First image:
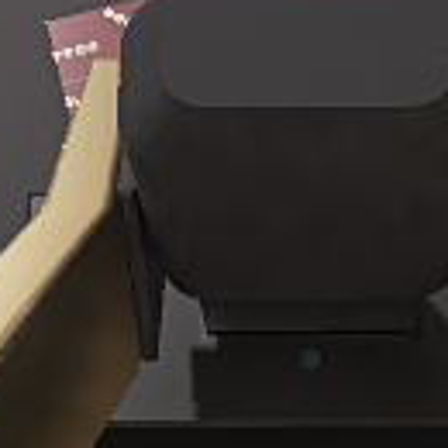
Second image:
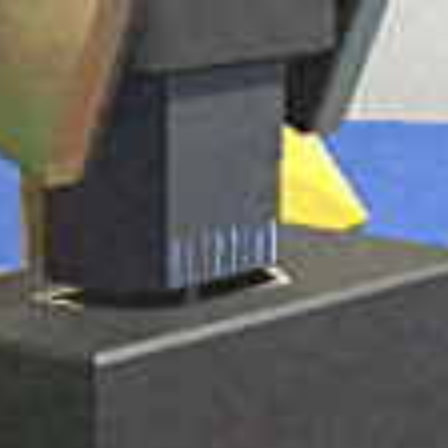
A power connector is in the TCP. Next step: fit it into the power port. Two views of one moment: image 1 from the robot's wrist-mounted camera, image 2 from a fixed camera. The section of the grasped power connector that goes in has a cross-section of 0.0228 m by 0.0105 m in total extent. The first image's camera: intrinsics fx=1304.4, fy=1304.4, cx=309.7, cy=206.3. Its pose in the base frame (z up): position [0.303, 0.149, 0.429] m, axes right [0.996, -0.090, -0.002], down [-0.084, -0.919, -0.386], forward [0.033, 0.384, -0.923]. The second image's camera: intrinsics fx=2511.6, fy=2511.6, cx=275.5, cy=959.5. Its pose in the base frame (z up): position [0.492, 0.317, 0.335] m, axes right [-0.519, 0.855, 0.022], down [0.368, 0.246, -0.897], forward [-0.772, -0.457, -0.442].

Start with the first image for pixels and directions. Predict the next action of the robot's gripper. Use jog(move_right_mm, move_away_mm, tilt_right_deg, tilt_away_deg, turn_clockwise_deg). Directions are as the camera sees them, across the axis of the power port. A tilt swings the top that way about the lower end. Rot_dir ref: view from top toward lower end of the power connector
jog(0.0, 0.0, 0, 0, 0)
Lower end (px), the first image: (310, 285)
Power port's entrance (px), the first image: (310, 289)
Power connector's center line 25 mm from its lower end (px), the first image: (309, 196)
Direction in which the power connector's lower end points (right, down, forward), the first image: [0.00, 0.39, 0.92]
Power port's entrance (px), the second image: (176, 286)
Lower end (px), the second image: (176, 271)
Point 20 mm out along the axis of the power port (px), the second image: (177, 41)
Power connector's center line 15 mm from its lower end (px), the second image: (177, 88)
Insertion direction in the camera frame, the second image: [-0.02, 0.90, 0.44]
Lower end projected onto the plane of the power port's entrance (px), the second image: (176, 286)
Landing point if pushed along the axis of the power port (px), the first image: (310, 289)
